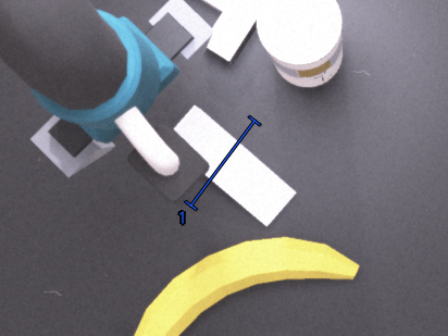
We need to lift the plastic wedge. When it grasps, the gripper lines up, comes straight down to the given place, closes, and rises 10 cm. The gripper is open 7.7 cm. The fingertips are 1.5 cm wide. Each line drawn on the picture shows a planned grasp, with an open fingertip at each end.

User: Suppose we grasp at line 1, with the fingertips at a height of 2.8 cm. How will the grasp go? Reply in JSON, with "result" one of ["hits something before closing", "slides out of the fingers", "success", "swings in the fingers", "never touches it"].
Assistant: {"result": "never touches it"}
